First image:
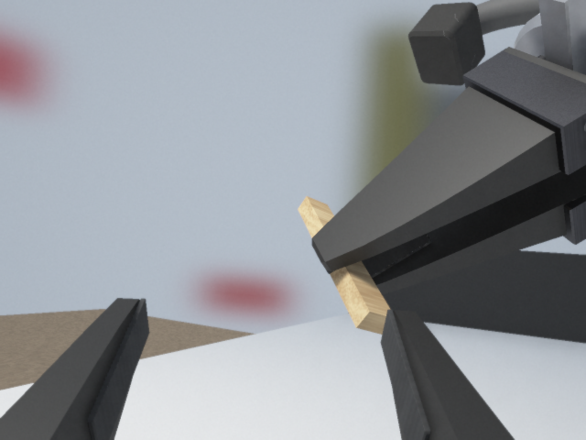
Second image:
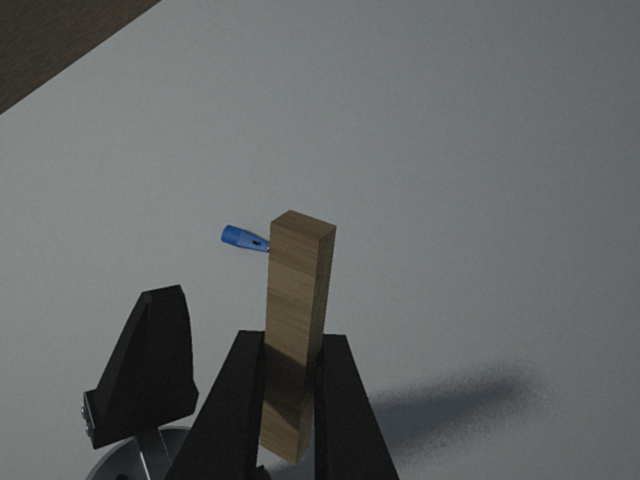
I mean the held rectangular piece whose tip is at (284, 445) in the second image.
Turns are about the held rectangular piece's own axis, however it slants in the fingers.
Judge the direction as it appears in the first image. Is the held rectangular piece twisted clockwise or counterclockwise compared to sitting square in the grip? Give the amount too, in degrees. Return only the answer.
30 degrees counterclockwise
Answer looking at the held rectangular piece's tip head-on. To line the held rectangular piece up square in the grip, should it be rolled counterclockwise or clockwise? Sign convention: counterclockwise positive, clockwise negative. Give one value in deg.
-30
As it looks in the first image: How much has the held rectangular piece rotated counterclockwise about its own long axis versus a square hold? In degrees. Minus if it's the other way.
30
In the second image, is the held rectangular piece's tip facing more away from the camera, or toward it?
away
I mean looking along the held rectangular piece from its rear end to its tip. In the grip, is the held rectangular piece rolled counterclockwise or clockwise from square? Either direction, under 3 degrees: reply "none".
clockwise
